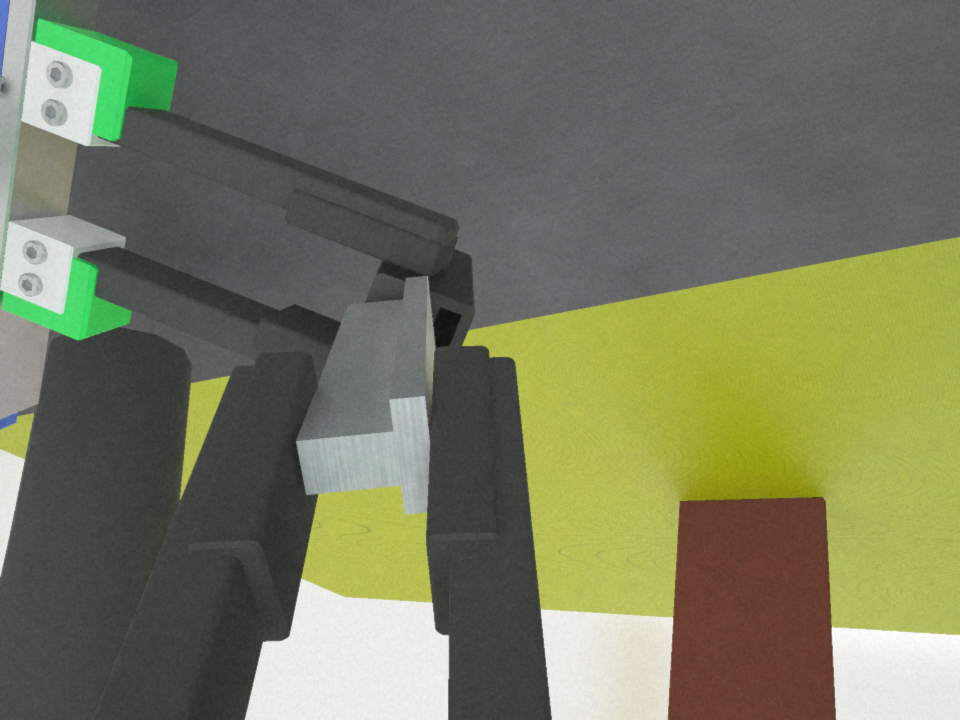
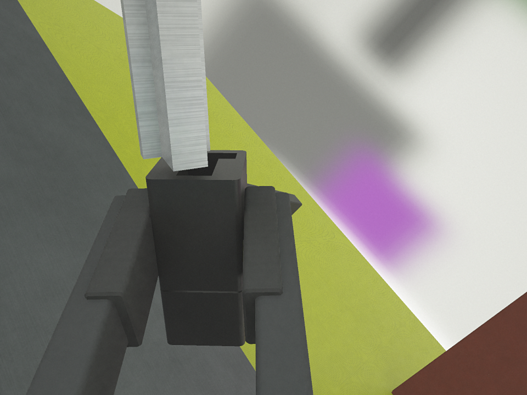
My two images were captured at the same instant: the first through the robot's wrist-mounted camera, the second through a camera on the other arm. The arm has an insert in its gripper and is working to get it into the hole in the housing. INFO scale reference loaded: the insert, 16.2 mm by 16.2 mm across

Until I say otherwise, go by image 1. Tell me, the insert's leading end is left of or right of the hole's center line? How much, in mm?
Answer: 4 mm left

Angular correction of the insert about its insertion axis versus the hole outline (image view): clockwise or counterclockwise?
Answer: clockwise

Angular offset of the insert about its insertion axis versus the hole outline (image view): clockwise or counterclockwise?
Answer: counterclockwise

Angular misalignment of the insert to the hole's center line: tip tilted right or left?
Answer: Left

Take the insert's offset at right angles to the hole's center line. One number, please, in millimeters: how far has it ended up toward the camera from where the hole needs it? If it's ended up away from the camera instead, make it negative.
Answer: +4 mm

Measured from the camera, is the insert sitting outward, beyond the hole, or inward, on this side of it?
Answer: Inward
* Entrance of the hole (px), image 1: (409, 337)
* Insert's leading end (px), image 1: (391, 319)
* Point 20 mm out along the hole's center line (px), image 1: (402, 373)
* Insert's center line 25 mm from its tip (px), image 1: (383, 363)
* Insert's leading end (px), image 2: (181, 159)
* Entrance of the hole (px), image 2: (200, 163)
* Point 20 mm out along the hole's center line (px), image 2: (194, 79)
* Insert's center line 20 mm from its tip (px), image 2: (173, 69)
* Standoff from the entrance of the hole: 3 mm
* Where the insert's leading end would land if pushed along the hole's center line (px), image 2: (182, 170)
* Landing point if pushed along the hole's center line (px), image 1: (392, 315)
